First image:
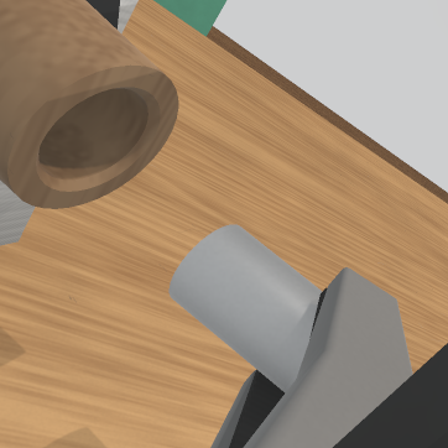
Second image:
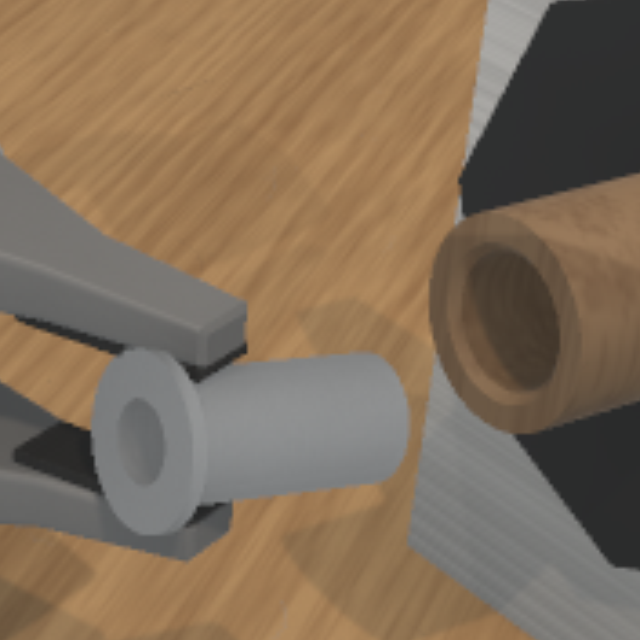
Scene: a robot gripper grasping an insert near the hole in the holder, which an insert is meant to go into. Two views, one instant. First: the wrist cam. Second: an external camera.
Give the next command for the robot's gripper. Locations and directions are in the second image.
Swing the insert's back end 8 degrees down in the image, pivoting on its leading end. Shift the insert 7 mm up in the image. Then guide it straight in.
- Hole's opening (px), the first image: [104, 141]
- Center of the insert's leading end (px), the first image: [208, 263]
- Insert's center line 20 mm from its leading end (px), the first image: [296, 334]
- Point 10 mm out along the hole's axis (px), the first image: [148, 183]
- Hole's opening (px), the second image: [502, 324]
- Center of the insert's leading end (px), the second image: [368, 418]
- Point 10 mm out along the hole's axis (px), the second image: [443, 340]
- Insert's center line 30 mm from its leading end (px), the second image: [168, 439]
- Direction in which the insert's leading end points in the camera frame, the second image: [0.85, -0.14, 0.52]
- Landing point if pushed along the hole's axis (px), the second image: [513, 375]
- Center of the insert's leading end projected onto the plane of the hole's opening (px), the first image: [106, 167]
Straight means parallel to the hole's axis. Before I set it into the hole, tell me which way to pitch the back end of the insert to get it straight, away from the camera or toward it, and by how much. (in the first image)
Away from the camera by 7°
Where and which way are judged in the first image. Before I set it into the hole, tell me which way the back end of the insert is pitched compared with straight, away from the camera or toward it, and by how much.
Toward the camera by 7°
